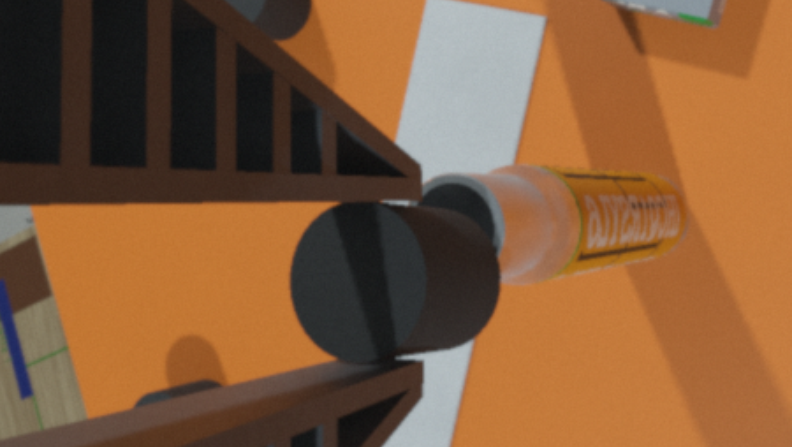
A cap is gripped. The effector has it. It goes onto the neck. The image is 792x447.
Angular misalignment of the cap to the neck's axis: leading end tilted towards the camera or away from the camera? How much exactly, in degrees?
Towards, 2 degrees
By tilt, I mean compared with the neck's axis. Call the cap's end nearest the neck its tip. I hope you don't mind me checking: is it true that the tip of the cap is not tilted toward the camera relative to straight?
No
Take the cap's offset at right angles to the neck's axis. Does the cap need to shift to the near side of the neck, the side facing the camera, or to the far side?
near
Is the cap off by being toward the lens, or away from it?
Away from the lens, 2.0 mm.
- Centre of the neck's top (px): (451, 228)
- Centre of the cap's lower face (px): (437, 279)
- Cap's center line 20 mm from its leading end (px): (357, 280)
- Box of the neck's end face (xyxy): [402, 172, 504, 285]
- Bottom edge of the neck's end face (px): (458, 285)
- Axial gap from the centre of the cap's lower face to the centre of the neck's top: 1.8 mm
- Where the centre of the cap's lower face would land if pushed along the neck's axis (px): (443, 278)
